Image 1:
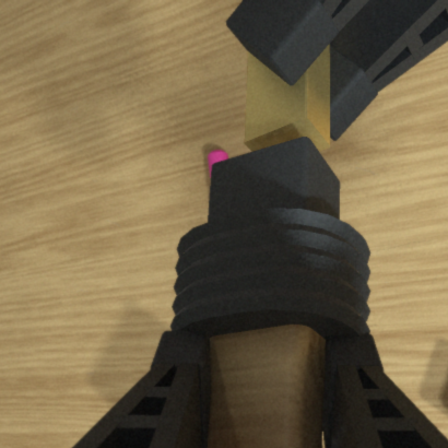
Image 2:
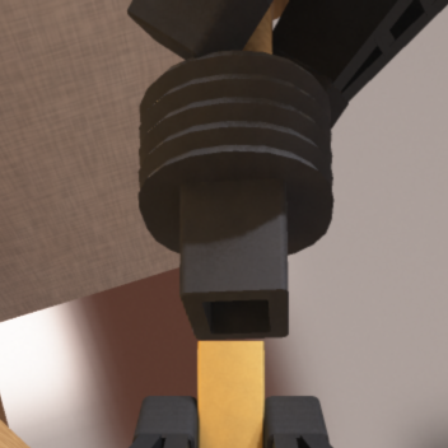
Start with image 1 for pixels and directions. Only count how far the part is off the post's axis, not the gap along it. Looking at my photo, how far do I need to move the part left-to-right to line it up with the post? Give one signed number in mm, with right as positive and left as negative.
+2.2 mm
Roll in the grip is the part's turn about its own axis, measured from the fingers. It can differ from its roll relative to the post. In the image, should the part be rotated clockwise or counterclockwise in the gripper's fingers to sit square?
clockwise
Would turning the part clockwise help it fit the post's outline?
No.
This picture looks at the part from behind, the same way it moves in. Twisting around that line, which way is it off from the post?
Clockwise.
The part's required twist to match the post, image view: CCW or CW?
CCW
